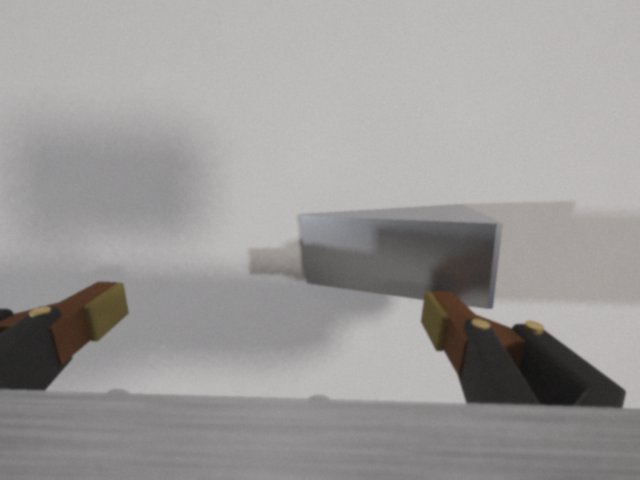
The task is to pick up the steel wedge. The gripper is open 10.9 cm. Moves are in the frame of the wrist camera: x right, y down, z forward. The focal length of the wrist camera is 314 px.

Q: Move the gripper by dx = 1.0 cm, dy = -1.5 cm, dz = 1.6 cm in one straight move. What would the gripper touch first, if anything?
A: The steel wedge
